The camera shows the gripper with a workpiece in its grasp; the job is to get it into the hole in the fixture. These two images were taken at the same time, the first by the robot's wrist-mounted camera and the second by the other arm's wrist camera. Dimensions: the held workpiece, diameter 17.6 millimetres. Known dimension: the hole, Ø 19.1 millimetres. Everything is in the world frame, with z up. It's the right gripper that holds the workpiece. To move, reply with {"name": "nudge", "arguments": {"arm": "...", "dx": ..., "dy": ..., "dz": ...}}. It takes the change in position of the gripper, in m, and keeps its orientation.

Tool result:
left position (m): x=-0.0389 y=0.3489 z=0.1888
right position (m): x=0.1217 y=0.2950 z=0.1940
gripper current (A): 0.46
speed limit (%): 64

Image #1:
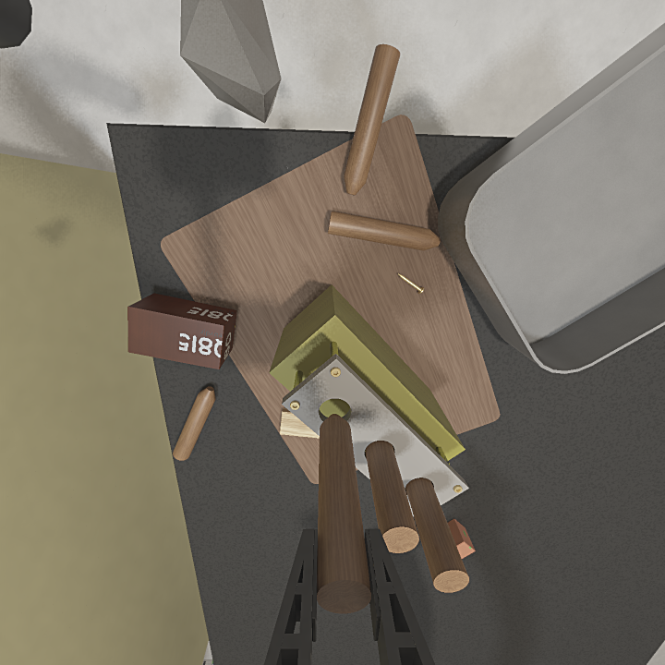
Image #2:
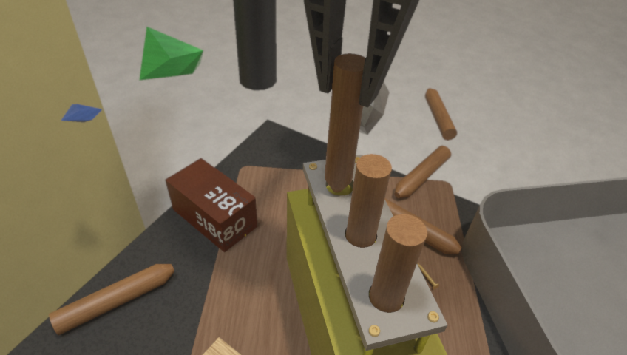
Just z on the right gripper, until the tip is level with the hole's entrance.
{"name": "nudge", "arguments": {"arm": "right", "dx": 0.0000, "dy": 0.0000, "dz": -0.0001}}
